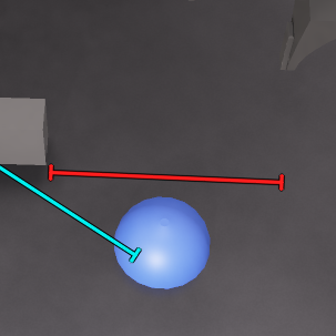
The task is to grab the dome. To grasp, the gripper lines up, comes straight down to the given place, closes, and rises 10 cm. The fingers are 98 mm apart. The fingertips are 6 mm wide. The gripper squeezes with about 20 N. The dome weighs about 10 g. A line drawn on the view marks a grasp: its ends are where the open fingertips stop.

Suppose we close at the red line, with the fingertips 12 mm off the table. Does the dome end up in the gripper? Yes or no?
No
